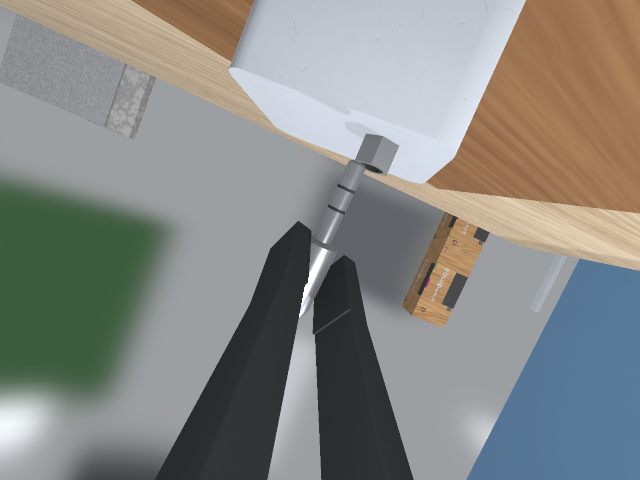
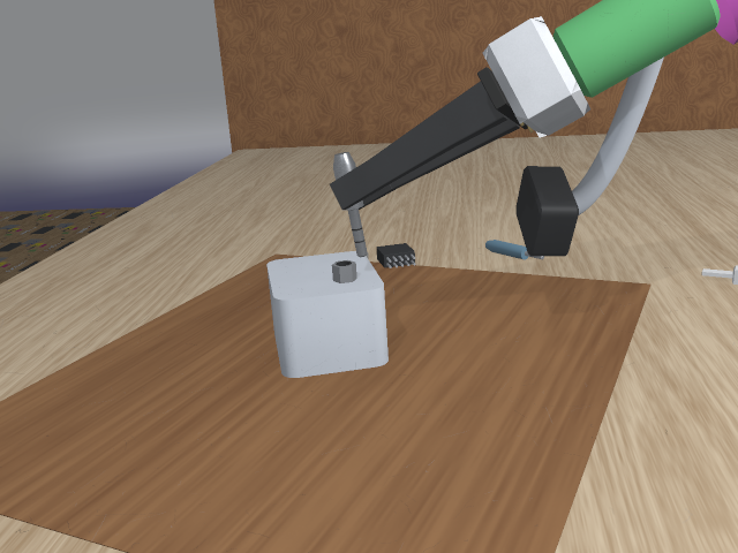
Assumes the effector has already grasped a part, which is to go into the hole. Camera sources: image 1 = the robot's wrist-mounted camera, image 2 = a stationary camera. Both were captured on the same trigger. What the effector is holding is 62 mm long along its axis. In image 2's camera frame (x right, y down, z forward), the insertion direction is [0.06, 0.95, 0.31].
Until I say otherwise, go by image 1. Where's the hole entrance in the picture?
[370, 168]
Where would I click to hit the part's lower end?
[358, 162]
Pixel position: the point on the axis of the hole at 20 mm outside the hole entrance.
[349, 218]
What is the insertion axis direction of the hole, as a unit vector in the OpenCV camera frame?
[0.39, -0.92, -0.09]
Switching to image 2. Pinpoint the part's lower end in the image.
[362, 256]
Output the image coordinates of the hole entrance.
[343, 263]
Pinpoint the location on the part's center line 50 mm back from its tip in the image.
[345, 173]
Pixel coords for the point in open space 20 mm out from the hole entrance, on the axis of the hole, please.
[341, 230]
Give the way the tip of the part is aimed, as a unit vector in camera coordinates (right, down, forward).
[0.19, 0.94, 0.28]
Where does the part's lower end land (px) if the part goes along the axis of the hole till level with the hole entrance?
[362, 259]
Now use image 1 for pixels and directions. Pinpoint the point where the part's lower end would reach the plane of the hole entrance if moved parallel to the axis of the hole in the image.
[361, 155]
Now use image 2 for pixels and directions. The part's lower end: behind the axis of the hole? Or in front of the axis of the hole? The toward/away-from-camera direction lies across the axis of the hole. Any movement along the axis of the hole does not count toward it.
Behind
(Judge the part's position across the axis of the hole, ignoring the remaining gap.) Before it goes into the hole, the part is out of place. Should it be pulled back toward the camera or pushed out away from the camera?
Pulled back
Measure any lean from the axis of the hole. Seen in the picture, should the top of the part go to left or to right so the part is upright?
right
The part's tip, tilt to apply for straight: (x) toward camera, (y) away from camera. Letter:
y
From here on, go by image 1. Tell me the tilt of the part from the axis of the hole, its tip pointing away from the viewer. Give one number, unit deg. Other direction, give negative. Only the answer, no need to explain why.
-7
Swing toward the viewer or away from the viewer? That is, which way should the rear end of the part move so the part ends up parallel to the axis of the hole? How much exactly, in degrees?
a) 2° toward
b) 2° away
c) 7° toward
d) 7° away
c
